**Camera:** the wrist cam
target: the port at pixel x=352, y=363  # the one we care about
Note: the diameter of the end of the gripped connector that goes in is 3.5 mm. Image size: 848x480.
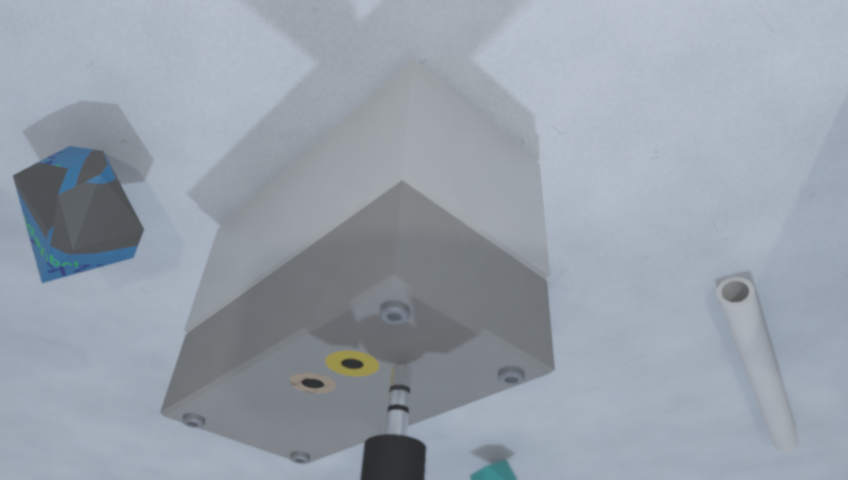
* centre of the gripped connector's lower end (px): (401, 366)
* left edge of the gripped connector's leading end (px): (394, 365)
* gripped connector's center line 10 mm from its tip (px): (397, 422)
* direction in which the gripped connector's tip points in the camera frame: [0.05, -0.78, 0.63]
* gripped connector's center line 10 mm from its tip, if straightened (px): (397, 422)
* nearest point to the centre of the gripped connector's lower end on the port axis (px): (351, 369)
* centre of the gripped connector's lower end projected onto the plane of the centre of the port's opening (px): (402, 360)

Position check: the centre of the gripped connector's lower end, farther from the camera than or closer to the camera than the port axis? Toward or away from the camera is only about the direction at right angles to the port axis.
closer
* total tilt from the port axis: 0°
